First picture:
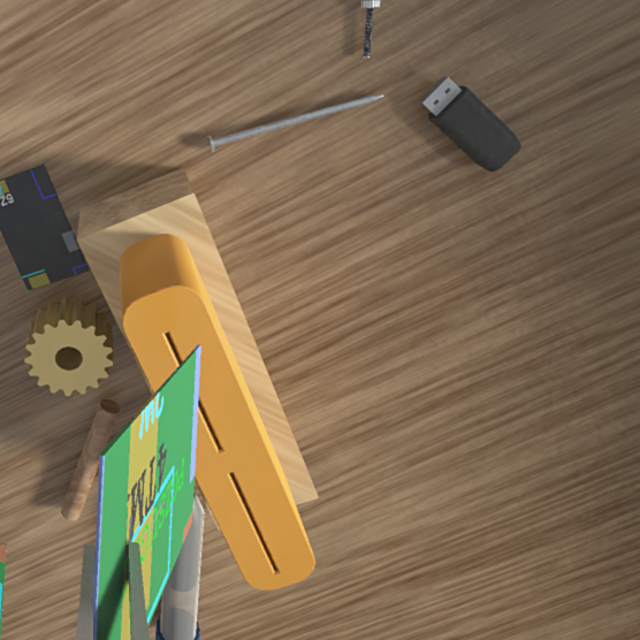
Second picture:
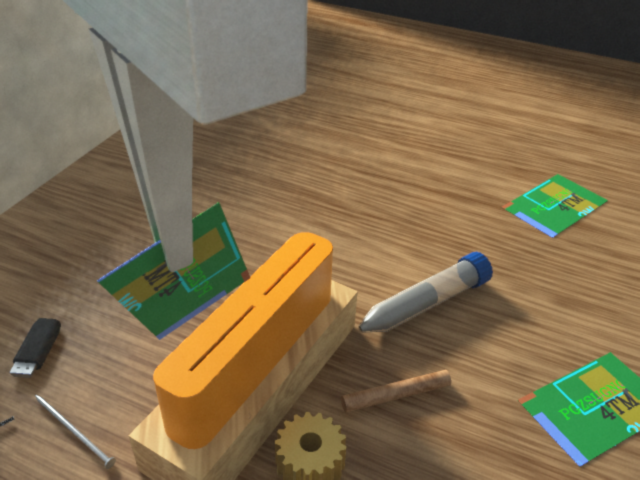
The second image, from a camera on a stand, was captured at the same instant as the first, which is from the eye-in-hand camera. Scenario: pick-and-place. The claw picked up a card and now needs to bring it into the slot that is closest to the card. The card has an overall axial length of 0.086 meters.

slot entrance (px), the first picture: [194, 394]
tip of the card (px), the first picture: [195, 433]
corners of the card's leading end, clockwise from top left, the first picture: [197, 348], [200, 349], [192, 517], [189, 516]
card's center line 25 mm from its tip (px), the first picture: [176, 466]
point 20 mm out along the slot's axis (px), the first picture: [202, 433]
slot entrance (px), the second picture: [223, 336]
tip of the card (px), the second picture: [205, 308]
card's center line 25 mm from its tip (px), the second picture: [194, 292]
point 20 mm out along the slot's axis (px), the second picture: [220, 311]
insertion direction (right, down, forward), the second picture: [-0.02, 0.77, 0.64]
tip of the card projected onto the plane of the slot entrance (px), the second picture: [210, 350]
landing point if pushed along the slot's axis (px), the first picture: [183, 370]
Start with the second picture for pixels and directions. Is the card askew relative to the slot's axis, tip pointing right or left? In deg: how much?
right, 8.9 degrees
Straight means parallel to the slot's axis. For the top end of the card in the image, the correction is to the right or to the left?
right
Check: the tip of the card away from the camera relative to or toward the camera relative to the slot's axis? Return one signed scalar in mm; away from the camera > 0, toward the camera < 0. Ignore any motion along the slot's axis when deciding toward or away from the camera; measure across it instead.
-8
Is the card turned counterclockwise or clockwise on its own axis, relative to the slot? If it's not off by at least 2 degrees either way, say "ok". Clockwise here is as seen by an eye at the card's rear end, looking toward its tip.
clockwise
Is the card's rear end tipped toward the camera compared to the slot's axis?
yes
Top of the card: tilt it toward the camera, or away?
Away
